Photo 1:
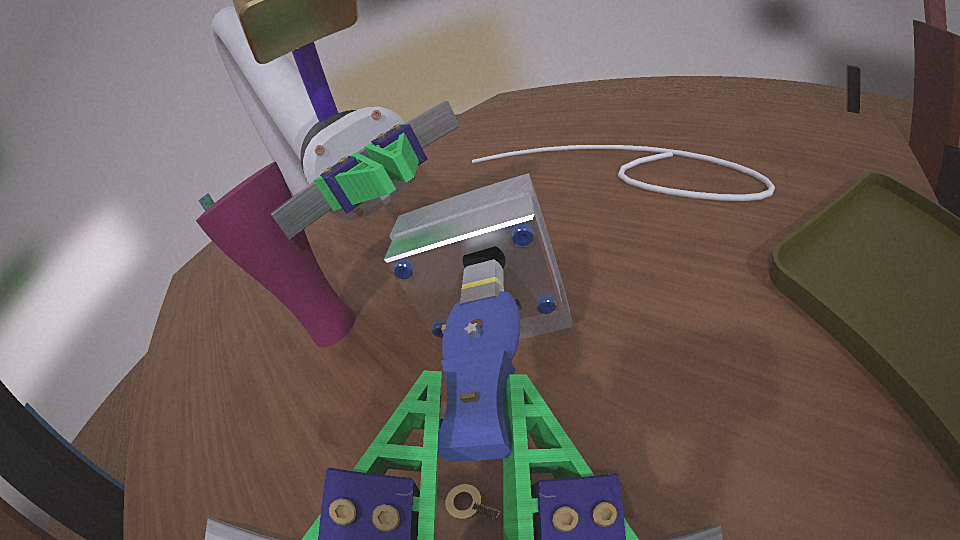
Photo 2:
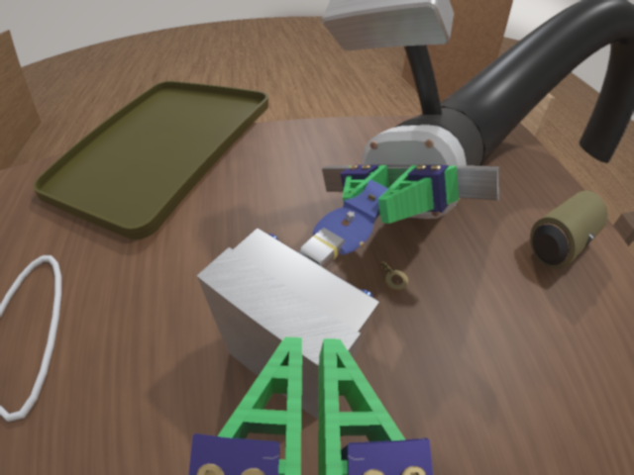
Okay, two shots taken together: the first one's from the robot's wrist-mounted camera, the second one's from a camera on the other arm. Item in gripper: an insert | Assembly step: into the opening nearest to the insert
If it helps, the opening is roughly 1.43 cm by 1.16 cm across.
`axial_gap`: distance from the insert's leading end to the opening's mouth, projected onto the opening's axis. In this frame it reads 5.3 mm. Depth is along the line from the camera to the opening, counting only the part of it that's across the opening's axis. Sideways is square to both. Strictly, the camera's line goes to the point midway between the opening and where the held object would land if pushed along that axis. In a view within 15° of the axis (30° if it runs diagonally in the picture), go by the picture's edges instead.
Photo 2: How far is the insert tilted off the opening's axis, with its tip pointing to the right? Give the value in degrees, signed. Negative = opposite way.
-3.2

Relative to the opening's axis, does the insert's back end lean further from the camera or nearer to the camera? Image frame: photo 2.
further

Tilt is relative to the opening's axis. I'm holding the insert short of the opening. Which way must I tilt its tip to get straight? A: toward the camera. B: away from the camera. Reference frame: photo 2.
B

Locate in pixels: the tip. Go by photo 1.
[483, 270]

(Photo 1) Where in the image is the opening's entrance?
[484, 261]

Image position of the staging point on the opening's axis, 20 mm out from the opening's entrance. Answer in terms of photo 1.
[481, 302]

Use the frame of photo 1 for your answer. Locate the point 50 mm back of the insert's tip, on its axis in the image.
[475, 416]

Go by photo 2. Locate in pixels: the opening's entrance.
[301, 270]

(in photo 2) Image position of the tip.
[308, 261]

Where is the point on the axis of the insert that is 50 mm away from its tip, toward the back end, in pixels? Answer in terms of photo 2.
[372, 202]

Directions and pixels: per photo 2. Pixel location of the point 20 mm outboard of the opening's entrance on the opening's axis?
[330, 240]

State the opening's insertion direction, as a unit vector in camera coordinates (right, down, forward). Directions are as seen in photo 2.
[-0.58, 0.59, -0.56]

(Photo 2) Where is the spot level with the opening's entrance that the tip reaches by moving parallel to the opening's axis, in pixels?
[300, 270]

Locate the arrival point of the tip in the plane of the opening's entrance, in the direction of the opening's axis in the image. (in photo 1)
[484, 260]
